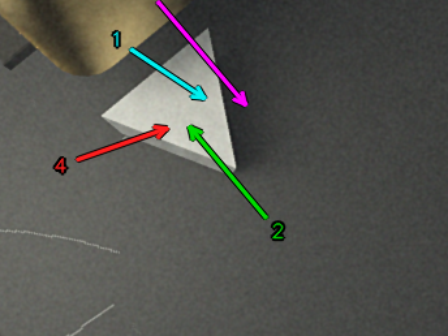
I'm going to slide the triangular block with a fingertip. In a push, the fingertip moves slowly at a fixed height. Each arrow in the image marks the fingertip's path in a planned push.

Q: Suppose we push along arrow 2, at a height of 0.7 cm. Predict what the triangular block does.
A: It slides along with almost no turn.
